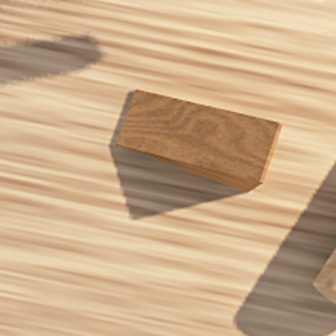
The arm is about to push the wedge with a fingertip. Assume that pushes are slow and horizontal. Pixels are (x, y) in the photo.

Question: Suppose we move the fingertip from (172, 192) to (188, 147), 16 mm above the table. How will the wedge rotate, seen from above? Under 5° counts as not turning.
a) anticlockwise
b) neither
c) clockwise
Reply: c
